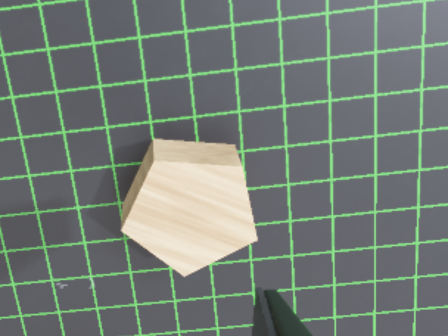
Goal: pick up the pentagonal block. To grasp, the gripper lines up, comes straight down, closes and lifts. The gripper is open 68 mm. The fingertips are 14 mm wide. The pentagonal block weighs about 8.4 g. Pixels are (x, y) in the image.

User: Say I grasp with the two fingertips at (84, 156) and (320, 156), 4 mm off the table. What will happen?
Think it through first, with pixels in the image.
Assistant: Way in: clear.
The fingers overlap it by 10 mm from their tips.
Width at the pads: 30 mm
Once gripped, the pads press on it about 20° from head-on.
Weight: about 8.4 g
Center of mass: (189, 203), 13 mm horizontally from the middle of where it's gripped
The pads can hold that.
Answer: It's held firmly, and lifts cleanly.
